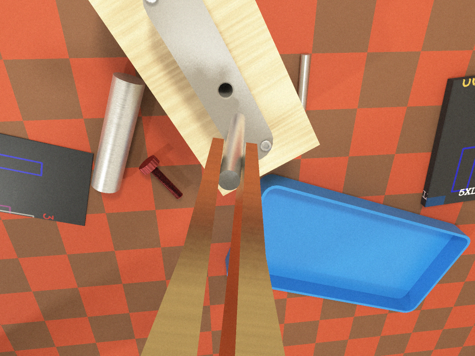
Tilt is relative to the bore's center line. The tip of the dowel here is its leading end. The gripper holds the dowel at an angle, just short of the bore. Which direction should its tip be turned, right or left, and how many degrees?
Left, 8 degrees
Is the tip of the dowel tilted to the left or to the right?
The tip is tilted to the right.
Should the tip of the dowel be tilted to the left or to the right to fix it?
The tip should be tilted to the left.
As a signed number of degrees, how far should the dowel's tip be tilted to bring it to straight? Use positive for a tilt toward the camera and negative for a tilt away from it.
+5°
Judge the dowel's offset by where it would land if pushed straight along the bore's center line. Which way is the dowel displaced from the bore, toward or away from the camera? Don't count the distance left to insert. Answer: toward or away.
away
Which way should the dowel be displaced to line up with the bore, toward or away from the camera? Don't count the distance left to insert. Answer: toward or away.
toward
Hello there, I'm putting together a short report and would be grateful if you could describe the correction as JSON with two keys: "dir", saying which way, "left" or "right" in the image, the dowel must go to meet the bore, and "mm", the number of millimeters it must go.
{"dir": "left", "mm": 0.9}
